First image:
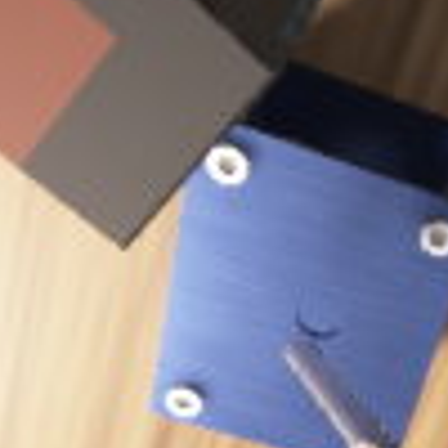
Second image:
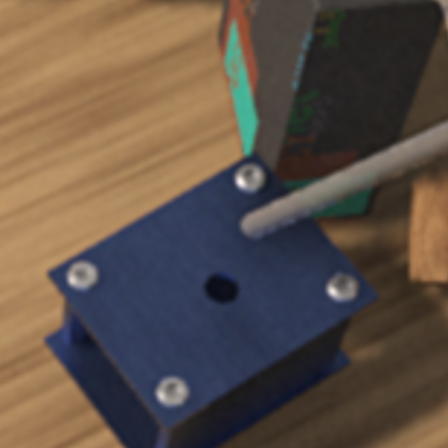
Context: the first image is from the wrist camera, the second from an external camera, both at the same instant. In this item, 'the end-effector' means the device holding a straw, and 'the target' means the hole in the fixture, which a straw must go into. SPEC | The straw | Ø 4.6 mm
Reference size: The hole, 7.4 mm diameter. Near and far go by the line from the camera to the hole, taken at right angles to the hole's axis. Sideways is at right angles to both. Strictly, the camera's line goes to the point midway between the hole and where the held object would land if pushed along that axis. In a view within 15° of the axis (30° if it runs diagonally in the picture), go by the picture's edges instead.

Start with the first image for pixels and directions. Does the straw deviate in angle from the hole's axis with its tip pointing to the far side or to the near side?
far side
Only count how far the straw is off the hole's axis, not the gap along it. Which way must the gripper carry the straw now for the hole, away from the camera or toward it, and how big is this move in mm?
Away from the camera, 5.2 mm.
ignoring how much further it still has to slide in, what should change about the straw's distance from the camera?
make it farther
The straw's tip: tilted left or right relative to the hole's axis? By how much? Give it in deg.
left, 25°
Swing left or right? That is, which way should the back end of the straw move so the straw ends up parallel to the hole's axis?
left
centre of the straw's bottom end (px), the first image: (301, 351)
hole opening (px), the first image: (318, 318)
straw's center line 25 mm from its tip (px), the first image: (364, 432)
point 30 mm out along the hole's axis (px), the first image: (284, 427)
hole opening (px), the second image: (221, 288)
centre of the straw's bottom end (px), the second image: (251, 226)
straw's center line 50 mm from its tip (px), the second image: (413, 153)
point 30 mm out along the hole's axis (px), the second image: (240, 211)
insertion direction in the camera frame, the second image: [-0.01, 0.43, 0.90]
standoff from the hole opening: 18.6 mm
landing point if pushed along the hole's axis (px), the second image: (239, 273)
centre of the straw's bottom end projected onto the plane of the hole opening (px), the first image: (321, 289)
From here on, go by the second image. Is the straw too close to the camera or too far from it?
Too far
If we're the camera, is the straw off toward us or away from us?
away from us
